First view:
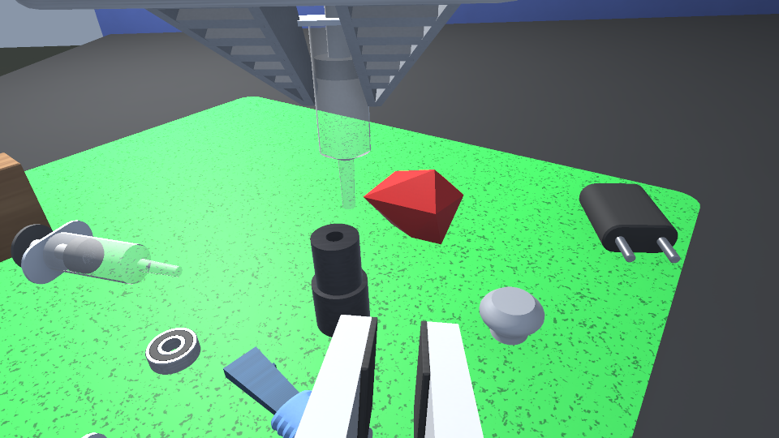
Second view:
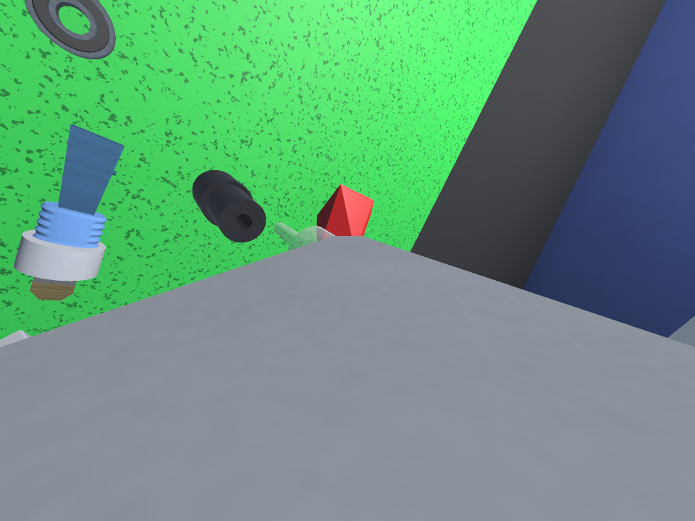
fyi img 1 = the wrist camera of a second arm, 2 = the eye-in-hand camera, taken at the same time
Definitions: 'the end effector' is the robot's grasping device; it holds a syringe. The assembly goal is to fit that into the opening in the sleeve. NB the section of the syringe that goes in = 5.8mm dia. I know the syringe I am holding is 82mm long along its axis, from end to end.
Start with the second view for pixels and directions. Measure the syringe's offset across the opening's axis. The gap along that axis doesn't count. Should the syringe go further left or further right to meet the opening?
left

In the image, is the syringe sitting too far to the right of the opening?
Yes

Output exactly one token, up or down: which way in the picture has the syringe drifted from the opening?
down

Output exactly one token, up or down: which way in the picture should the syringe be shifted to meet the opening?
up

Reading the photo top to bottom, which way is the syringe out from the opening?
Toward the bottom

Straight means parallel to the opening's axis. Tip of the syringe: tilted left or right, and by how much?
Left by 3.9°
